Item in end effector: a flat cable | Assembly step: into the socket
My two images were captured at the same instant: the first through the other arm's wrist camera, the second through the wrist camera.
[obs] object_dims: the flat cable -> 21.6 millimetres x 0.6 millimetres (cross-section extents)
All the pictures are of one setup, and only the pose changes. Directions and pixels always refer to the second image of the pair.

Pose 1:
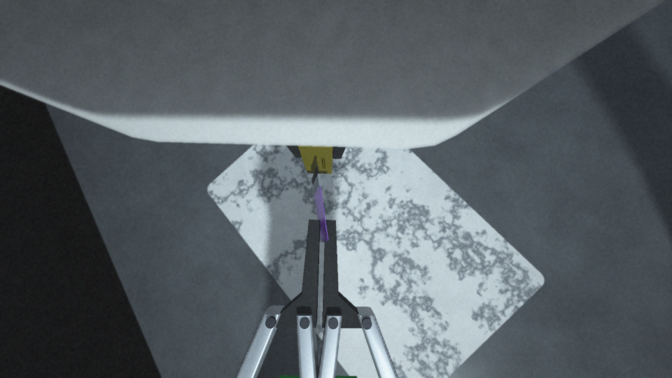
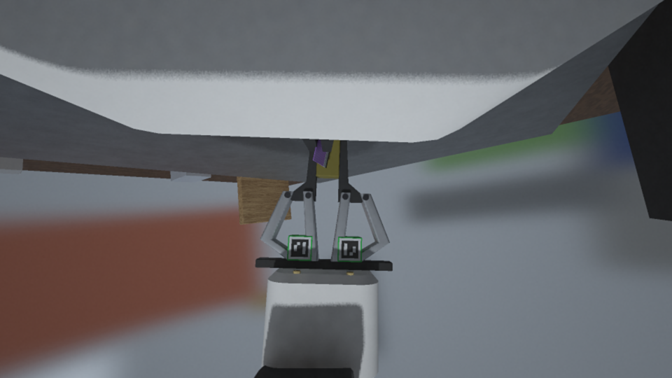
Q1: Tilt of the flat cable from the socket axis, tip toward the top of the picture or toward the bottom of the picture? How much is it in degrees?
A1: Up, 1.5 degrees

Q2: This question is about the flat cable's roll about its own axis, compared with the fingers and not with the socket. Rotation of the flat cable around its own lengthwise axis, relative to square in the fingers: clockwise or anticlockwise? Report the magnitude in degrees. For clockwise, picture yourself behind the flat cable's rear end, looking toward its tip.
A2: Clockwise, 10.5 degrees

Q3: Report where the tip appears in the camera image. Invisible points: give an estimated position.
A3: (329, 153)

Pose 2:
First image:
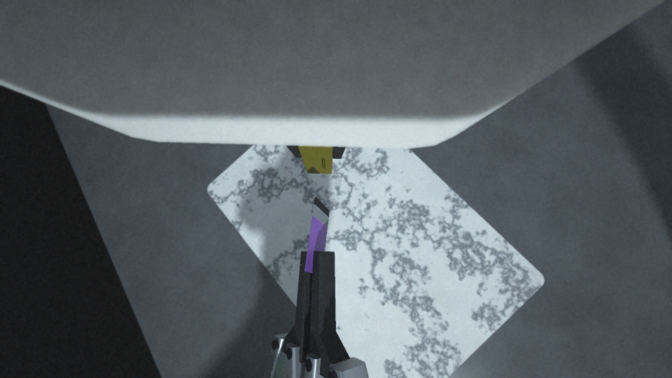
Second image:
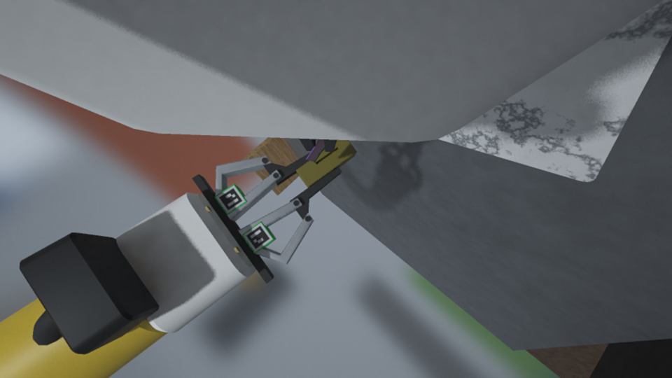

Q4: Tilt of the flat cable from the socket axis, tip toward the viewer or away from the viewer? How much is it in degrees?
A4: Away, 11.5 degrees

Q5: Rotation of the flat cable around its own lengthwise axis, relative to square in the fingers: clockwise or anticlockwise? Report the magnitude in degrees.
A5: Clockwise, 31.6 degrees

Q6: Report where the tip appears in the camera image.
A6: (322, 149)
